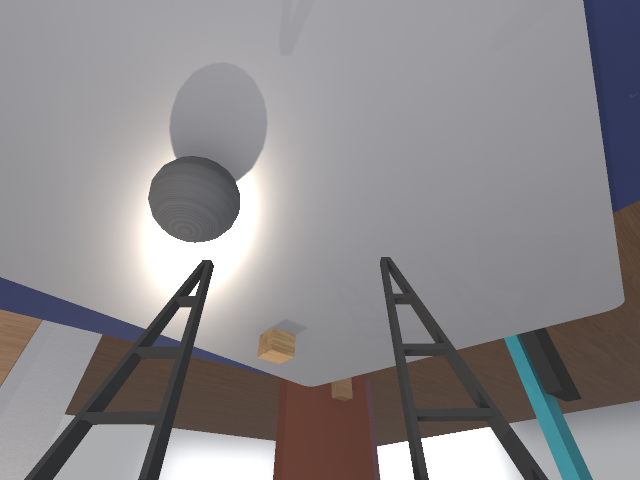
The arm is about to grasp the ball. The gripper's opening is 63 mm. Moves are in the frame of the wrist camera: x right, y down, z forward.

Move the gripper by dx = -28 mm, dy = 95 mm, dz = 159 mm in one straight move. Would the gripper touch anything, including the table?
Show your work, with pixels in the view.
Path of the gripper's tip: [296, 261] to [278, 356]
Height above the table: 50 mm to 16 mm
Nothing is in the way.
Answer: No.

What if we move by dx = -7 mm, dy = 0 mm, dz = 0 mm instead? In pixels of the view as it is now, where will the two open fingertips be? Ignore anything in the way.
[193, 262] and [361, 259]

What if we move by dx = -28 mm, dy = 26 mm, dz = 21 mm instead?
[165, 317] and [307, 315]
